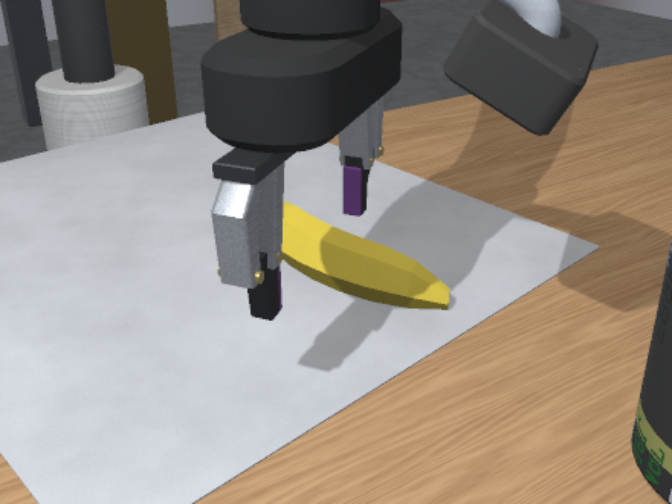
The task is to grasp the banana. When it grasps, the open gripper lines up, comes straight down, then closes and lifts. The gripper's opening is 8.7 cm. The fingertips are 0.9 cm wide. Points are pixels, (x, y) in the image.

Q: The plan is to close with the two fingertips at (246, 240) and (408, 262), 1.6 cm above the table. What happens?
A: A finger hits the banana on the way in.
